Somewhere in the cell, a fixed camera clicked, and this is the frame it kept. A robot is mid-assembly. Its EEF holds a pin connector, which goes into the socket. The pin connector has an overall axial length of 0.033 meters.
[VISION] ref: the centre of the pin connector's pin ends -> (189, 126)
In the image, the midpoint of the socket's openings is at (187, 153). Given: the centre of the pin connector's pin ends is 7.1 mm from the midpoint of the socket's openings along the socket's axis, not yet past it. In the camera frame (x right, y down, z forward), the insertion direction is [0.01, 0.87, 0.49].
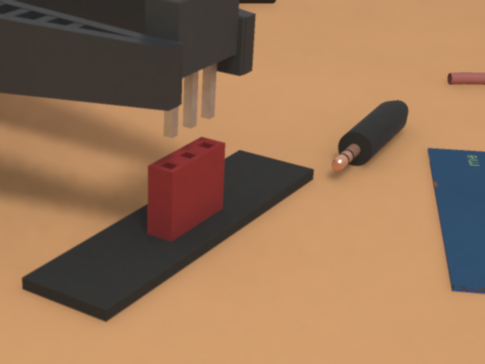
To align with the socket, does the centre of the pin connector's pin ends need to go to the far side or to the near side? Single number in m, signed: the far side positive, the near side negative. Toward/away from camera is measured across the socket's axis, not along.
-0.0002

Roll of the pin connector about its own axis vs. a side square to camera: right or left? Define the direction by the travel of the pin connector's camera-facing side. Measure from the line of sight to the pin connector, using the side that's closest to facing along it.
Left
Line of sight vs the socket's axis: 68°
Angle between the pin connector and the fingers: 90°
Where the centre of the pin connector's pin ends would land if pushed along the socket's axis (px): (188, 153)
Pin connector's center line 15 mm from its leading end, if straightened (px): (191, 65)
